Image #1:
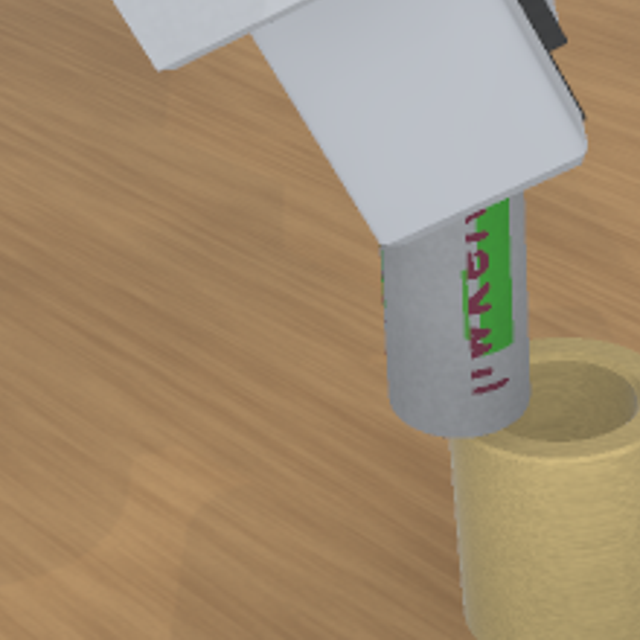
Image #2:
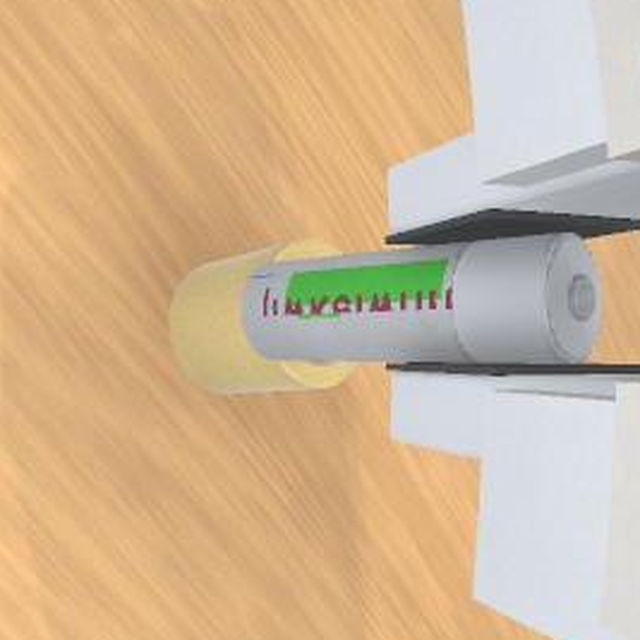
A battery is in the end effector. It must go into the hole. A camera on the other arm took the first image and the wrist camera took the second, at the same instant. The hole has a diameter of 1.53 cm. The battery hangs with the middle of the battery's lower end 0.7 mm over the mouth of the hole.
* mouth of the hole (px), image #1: [560, 395]
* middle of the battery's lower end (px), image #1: [459, 396]
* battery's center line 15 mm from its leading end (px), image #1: [453, 270]
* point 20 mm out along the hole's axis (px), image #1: [548, 217]
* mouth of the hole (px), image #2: [320, 312]
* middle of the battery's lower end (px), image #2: [274, 311]
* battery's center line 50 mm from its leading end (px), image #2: [576, 298]
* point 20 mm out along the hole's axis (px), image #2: [418, 297]
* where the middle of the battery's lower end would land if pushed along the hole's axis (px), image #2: [271, 311]
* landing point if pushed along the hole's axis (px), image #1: [459, 402]
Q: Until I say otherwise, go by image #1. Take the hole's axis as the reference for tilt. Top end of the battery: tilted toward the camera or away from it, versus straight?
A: Toward
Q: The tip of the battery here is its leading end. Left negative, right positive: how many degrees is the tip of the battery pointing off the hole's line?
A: -2°
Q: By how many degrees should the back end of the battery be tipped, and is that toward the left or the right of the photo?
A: 2°, toward the left.
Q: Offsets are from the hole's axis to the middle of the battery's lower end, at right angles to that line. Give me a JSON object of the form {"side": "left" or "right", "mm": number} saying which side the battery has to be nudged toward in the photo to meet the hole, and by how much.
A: {"side": "right", "mm": 10}
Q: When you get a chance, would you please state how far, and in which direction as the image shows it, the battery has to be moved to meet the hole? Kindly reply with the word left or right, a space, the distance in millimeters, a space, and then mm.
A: right 10 mm
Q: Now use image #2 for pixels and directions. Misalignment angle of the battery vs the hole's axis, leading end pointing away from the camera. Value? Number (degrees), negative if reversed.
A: -1
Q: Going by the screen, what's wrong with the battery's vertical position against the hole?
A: It's high
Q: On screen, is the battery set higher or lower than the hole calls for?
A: higher
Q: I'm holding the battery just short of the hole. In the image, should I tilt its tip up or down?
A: Down
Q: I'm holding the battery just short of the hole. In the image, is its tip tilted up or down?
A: Up
